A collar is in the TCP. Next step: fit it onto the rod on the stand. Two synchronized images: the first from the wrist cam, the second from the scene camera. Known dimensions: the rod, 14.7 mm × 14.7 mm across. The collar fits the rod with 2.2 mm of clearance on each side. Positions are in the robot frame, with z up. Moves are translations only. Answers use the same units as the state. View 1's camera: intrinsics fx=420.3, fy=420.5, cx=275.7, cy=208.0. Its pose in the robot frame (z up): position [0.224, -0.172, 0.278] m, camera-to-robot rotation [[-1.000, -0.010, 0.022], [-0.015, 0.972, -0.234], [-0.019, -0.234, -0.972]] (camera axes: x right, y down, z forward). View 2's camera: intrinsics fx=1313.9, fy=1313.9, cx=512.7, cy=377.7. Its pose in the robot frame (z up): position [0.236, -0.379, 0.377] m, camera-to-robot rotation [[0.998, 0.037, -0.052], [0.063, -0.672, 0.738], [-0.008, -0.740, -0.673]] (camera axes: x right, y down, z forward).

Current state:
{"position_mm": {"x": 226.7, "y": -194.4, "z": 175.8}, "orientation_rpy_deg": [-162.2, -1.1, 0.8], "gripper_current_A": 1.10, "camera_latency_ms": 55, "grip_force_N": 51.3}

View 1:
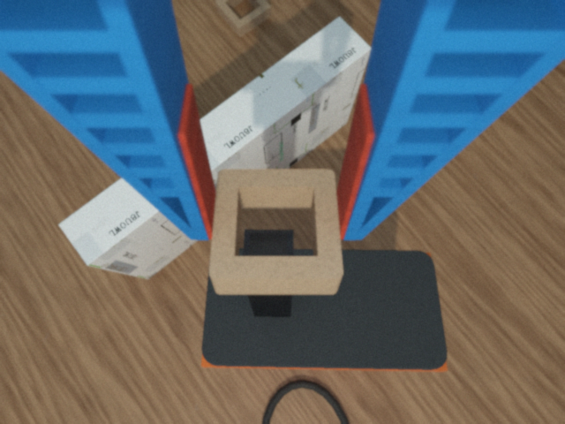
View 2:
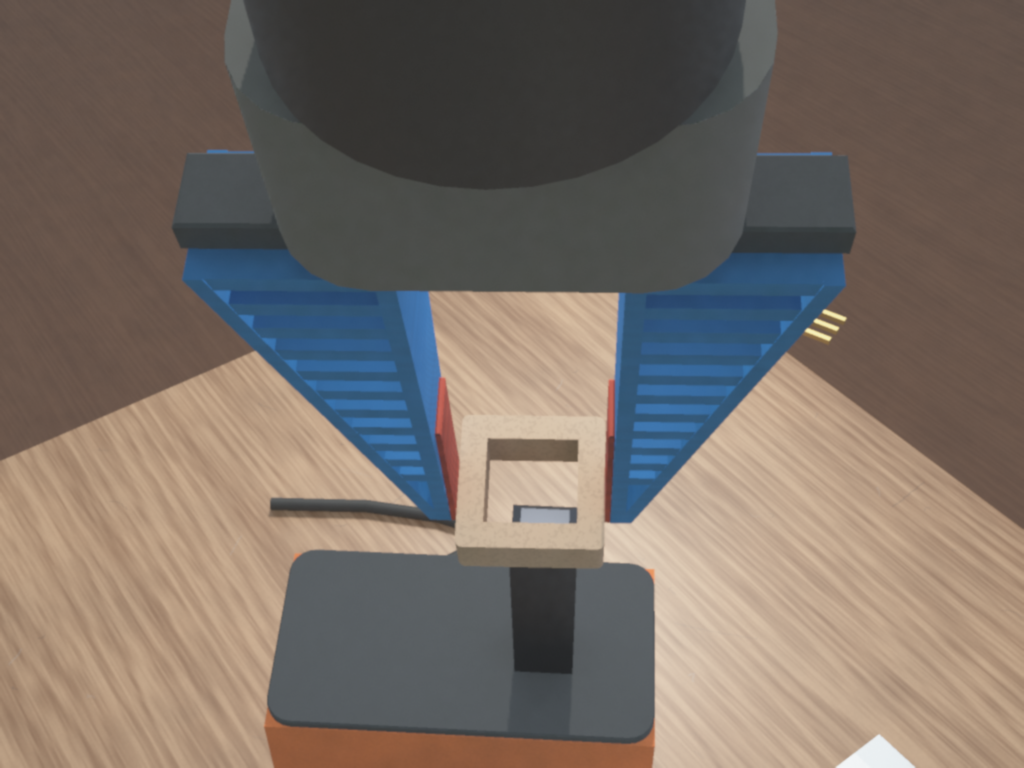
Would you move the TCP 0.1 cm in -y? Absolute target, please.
{"x": 226.7, "y": -195.4, "z": 175.8}

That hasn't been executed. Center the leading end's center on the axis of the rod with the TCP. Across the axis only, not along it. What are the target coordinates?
{"x": 229.2, "y": -195.1, "z": 175.6}
